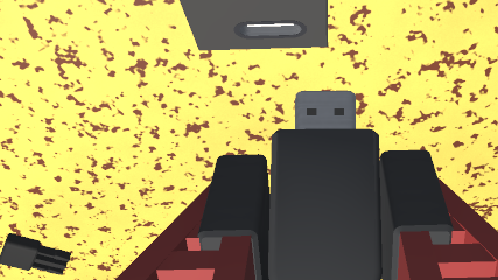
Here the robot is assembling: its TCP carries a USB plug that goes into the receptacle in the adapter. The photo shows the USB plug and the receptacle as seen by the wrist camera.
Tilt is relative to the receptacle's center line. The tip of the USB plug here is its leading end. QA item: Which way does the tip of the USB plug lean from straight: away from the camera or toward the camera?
The tip leans 2° away from the camera.
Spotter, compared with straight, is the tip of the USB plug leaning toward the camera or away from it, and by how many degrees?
Away from the camera, 2°
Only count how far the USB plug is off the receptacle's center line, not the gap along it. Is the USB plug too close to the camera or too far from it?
Too close
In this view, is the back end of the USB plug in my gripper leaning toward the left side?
Yes
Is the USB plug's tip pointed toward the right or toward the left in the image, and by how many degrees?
Toward the right, 2°
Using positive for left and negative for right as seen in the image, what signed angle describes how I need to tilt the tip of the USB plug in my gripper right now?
2°
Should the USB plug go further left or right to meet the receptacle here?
left
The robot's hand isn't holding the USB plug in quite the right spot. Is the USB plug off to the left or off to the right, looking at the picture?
It's off to the right.
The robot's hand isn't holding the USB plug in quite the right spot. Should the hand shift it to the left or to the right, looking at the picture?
It should shift it to the left.
